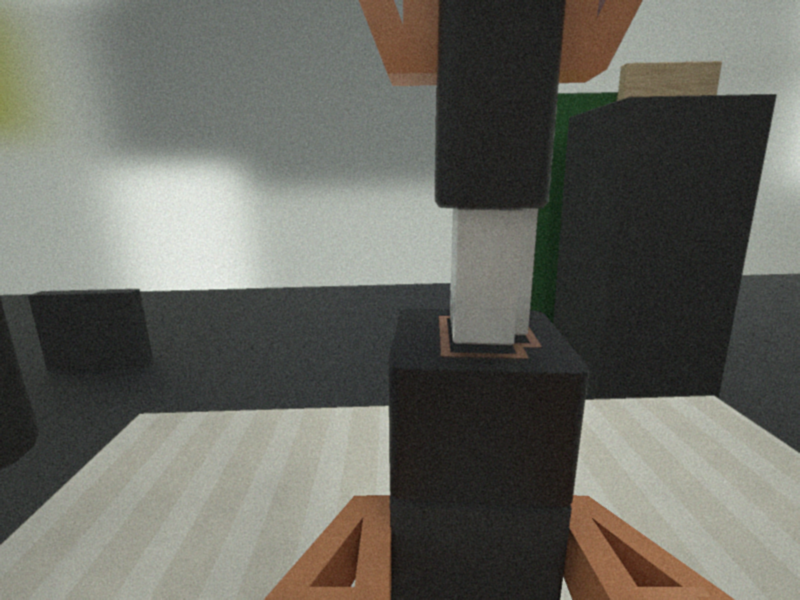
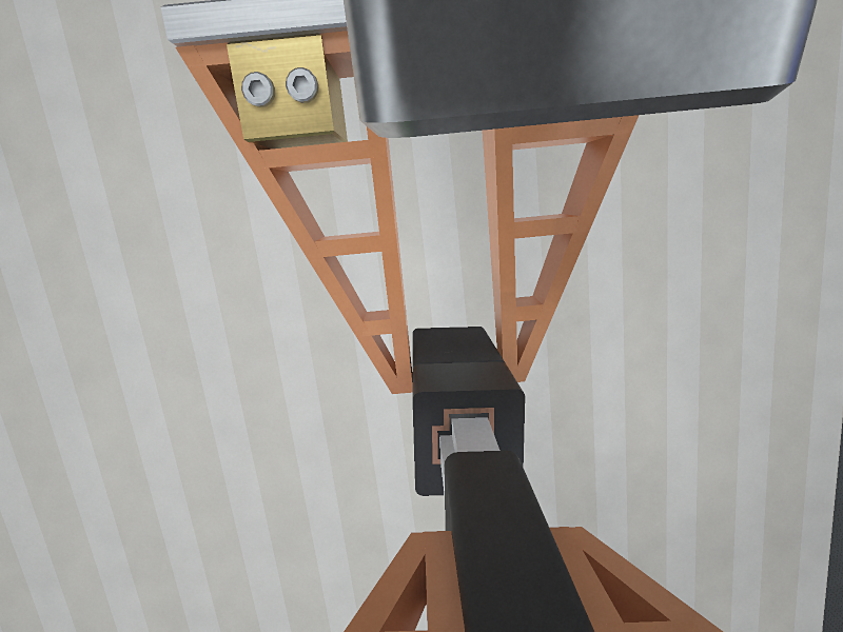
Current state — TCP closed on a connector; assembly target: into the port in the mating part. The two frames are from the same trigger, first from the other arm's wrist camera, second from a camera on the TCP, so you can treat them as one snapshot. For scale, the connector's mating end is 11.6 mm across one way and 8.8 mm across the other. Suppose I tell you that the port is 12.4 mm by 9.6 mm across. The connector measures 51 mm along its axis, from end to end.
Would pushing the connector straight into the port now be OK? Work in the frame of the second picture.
Yes. It's lined up and straight, so guide it straight in.
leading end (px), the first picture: (478, 327)
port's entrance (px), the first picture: (477, 334)
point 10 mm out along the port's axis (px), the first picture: (481, 255)
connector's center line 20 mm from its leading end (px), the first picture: (486, 158)
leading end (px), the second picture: (469, 446)
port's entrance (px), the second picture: (469, 443)
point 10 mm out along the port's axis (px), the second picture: (476, 473)
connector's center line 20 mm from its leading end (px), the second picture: (486, 515)
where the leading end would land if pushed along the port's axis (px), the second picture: (469, 443)
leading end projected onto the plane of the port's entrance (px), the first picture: (477, 334)
